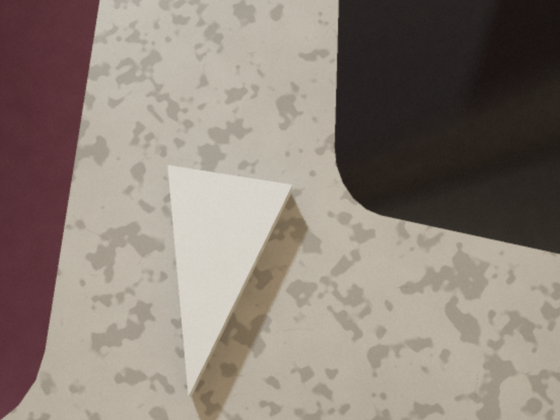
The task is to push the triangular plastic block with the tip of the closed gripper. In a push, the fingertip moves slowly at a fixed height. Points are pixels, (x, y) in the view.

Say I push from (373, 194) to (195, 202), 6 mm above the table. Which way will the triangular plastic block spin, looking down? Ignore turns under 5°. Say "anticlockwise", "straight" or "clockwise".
anticlockwise
